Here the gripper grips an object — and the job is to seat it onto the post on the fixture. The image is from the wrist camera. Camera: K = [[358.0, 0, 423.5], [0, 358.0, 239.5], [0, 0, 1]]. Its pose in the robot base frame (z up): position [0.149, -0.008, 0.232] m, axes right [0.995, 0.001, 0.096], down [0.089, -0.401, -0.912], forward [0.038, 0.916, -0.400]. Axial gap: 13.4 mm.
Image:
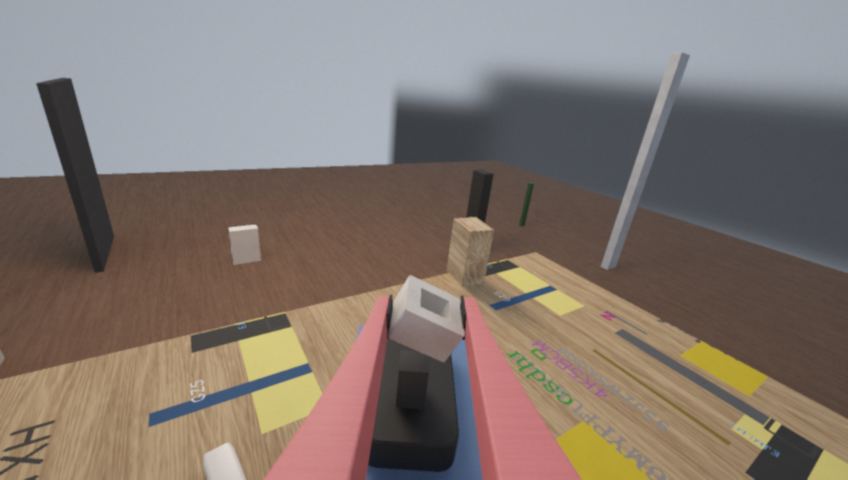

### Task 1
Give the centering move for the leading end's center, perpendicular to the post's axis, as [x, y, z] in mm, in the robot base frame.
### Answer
[-0.2, -4.9, 0.0]

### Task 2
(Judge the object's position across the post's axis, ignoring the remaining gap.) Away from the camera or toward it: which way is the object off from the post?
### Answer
away

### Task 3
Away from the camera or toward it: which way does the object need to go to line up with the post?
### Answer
toward

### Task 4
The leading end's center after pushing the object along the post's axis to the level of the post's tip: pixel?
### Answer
[415, 353]

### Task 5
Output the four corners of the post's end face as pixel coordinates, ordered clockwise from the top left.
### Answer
[400, 349], [428, 351], [429, 372], [398, 370]

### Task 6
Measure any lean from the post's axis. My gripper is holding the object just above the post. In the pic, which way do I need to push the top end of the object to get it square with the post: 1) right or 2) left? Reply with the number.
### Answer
2

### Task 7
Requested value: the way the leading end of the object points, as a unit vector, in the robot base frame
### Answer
[-0.39, 0.02, -0.92]

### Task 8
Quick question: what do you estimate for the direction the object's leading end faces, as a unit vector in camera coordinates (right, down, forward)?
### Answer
[-0.48, 0.79, 0.37]

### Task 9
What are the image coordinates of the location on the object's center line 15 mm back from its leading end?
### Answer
[434, 305]

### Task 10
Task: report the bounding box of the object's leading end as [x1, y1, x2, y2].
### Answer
[387, 300, 444, 363]

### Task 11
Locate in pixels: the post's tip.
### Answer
[414, 360]

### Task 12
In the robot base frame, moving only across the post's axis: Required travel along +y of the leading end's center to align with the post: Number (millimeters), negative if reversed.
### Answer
-4.9

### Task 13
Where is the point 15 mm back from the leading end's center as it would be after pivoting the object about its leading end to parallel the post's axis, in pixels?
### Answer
[420, 301]
